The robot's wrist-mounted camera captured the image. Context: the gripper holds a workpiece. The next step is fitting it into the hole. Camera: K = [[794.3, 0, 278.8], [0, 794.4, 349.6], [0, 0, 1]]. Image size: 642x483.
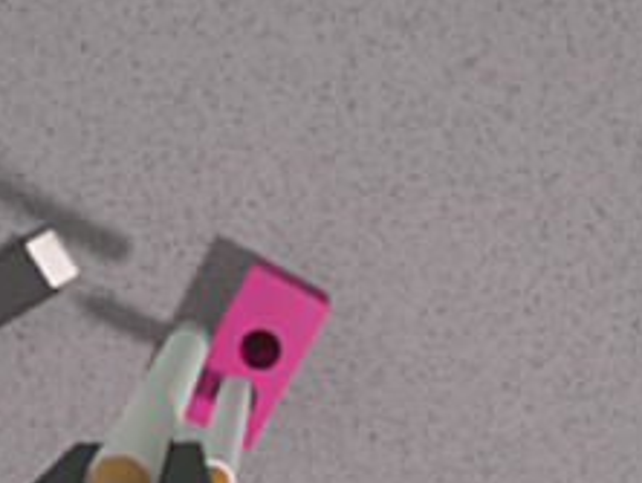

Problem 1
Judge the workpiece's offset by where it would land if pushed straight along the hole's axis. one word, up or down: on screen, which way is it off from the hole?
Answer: up
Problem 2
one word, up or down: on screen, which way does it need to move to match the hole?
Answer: down
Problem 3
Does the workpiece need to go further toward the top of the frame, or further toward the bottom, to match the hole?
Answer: Further toward the bottom
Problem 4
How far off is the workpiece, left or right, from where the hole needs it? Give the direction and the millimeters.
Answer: 16.2 mm left
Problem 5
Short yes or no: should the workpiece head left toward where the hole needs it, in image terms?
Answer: No
